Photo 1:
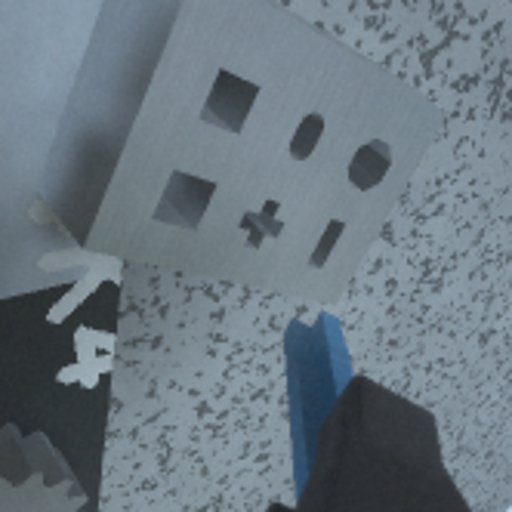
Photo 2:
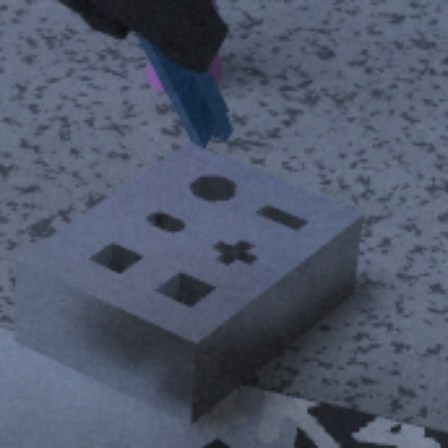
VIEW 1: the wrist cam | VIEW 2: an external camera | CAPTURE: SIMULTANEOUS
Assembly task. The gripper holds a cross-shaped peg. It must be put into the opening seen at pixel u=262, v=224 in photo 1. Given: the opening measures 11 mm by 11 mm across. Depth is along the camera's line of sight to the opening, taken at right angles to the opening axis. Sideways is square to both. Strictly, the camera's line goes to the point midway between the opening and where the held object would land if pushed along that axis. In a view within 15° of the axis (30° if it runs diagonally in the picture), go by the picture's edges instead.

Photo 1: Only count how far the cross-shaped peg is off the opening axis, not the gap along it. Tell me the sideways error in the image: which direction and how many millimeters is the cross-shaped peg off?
Left, 7.7 mm

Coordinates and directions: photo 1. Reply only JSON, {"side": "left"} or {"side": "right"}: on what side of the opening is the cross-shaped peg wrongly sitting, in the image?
{"side": "left"}

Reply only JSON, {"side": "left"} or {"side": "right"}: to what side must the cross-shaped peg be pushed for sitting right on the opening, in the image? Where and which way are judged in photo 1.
{"side": "right"}

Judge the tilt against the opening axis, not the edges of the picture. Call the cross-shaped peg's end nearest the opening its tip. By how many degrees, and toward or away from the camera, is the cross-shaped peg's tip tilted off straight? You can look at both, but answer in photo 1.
31 degrees, away from the camera.

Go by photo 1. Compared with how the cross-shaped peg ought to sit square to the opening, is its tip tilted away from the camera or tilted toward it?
Away from the camera

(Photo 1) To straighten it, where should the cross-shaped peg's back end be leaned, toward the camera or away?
It should be leaned away from the camera.

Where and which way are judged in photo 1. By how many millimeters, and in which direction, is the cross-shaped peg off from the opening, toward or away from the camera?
14.4 mm toward the camera

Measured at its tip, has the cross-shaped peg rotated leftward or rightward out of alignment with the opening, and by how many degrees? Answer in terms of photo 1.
Rightward, 14°
